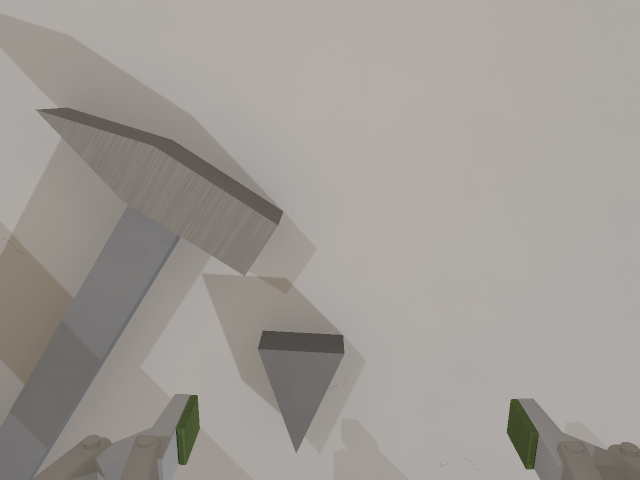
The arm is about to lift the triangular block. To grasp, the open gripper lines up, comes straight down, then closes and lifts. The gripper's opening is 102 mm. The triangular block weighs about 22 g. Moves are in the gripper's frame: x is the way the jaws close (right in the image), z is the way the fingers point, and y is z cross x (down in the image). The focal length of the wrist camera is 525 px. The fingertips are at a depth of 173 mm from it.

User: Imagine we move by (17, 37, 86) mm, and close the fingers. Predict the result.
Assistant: A finger hits the triangular block on the way in.
